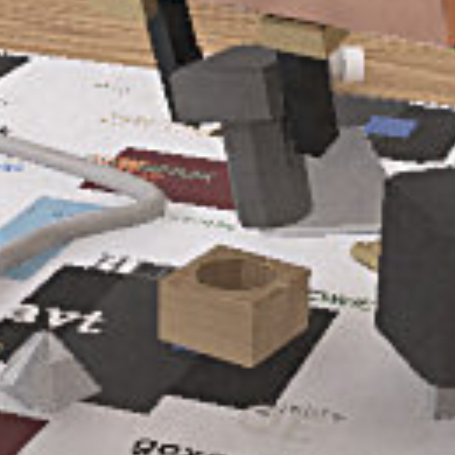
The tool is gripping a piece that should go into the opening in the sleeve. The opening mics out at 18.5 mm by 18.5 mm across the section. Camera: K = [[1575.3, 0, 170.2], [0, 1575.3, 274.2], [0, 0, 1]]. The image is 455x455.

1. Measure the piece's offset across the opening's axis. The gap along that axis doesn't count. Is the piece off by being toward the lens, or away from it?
Away from the lens, 13.6 mm.
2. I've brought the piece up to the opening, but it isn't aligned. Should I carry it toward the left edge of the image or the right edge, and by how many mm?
The left edge, 9.4 mm
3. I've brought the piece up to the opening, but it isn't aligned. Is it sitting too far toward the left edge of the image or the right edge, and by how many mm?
The right edge, 9.4 mm
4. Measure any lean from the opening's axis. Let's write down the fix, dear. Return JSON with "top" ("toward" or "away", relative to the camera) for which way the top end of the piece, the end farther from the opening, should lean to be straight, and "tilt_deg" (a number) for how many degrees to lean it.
{"top": "toward", "tilt_deg": 6}
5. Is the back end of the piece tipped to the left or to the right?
left
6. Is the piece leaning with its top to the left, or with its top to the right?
Top to the left
